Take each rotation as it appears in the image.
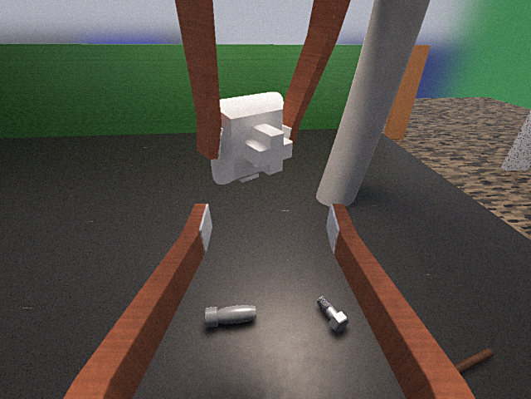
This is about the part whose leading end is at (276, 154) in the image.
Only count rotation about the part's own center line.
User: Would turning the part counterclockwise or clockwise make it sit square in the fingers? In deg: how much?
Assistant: 12° clockwise
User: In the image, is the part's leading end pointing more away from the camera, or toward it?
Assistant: toward
